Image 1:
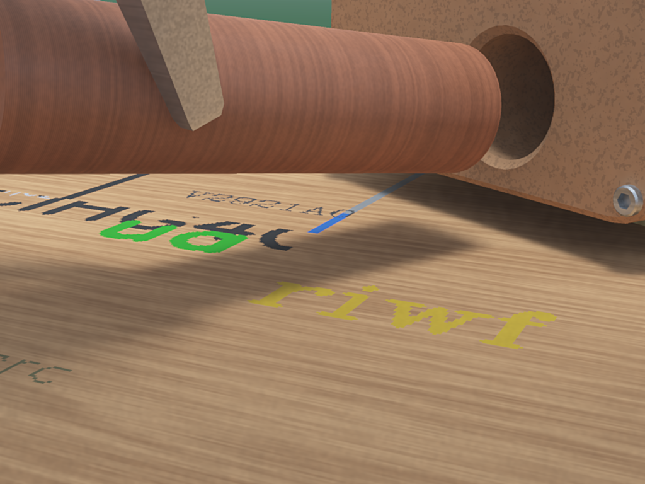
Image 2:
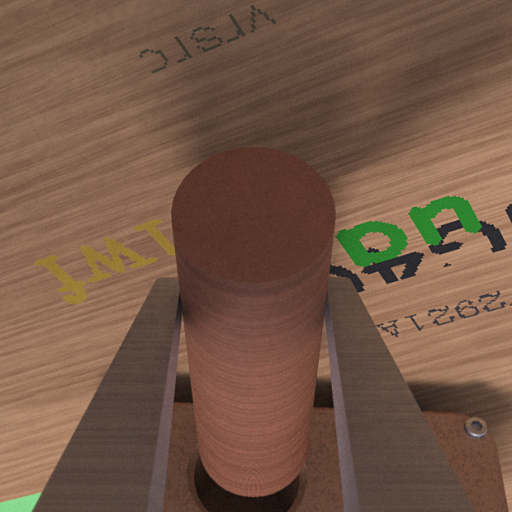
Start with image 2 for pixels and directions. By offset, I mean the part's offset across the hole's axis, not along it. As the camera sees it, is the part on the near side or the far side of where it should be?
the far side
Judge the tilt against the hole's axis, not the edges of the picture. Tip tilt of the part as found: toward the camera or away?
As found, the tip is tilted 7.1° away from the camera.
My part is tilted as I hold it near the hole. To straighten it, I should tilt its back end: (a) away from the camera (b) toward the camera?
a
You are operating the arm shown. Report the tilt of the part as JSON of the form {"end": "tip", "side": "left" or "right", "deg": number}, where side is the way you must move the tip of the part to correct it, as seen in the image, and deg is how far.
{"end": "tip", "side": "left", "deg": 3.4}
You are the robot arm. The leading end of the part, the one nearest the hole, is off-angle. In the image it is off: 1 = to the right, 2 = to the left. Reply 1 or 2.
1
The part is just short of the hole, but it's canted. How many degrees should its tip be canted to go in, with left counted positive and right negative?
+3.4°
